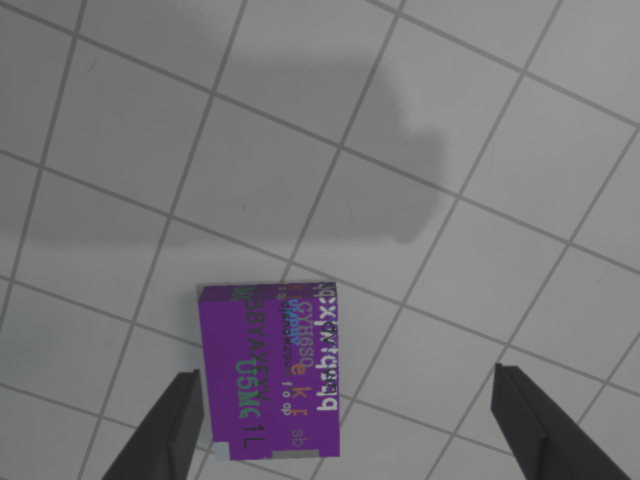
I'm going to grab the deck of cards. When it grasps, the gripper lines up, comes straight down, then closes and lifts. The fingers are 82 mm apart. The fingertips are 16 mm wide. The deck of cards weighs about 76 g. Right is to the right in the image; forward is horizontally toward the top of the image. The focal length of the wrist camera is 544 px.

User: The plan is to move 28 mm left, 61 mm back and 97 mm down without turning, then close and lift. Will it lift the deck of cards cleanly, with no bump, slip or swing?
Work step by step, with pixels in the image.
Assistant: Open fingertips: (189, 380) and (357, 377)
Their height above the table: 9 mm
Way in: clear.
The fingers overlap it by 8 mm from their tips.
Width at the pads: 61 mm
Once gripped, the pads press on it head-on.
Weight: about 76 g
Center of mass: (274, 373), 3 mm horizontally from the middle of where it's gripped
The pads can hold that.
Answer: Yes

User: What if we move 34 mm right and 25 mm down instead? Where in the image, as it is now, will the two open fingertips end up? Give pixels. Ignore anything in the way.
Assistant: (320, 345) and (570, 340)

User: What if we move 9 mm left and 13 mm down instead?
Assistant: (180, 366) and (449, 361)

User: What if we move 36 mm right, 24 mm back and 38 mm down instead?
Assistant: (325, 384) and (549, 380)

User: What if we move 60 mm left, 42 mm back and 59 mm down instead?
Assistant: (87, 395) and (289, 390)

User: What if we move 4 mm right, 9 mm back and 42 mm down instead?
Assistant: (237, 342) and (464, 338)

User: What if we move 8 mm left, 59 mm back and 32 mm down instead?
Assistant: (206, 477) and (426, 471)

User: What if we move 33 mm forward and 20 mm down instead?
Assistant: (206, 256) and (482, 251)
